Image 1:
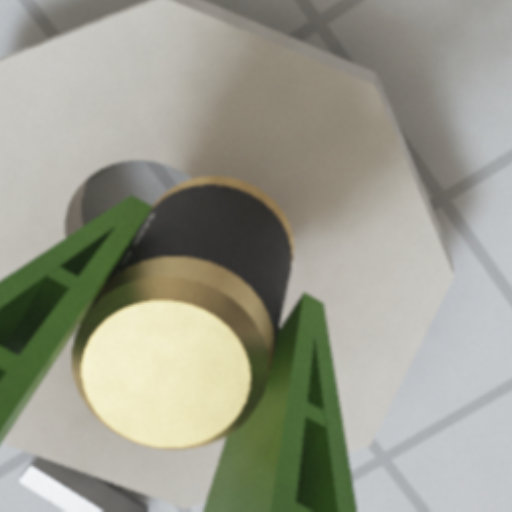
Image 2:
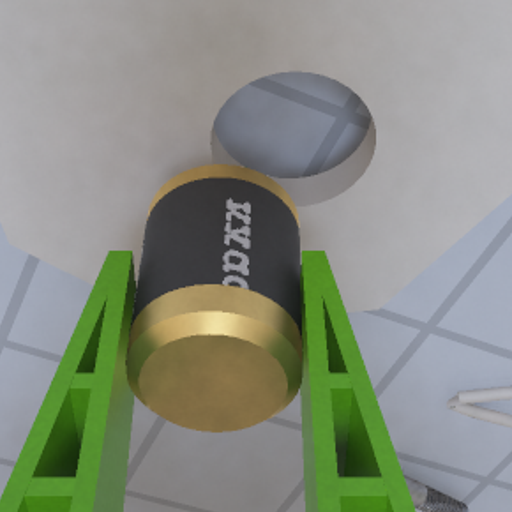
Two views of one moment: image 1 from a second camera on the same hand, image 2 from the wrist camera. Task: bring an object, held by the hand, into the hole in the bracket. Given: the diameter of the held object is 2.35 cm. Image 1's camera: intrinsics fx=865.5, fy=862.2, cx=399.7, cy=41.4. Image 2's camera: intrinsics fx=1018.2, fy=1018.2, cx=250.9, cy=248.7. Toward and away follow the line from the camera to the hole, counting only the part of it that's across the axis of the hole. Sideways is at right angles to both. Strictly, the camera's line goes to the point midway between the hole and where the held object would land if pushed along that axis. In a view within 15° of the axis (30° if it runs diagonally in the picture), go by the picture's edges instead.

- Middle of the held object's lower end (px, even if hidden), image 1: (220, 241)
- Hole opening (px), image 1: (143, 233)
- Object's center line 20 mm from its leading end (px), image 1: (192, 309)
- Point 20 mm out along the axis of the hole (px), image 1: (102, 295)
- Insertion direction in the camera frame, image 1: [0.00, -0.22, 0.97]
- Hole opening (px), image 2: (293, 143)
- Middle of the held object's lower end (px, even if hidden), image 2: (223, 216)
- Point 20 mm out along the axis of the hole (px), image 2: (297, 226)
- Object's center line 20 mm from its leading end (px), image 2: (218, 307)
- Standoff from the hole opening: 6.8 mm
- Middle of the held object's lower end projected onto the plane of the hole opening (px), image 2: (224, 189)
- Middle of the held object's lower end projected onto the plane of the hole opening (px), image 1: (228, 222)
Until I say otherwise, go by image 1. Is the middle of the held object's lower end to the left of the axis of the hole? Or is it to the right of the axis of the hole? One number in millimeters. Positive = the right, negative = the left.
11.3
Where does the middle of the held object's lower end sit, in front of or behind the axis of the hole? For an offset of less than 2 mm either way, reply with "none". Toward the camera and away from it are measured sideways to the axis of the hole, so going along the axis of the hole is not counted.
In front
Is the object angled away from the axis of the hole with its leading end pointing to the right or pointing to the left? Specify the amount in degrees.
1° left
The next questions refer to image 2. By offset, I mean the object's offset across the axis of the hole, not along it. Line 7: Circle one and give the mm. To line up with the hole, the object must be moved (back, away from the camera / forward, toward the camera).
Forward, toward the camera, 9.1 mm
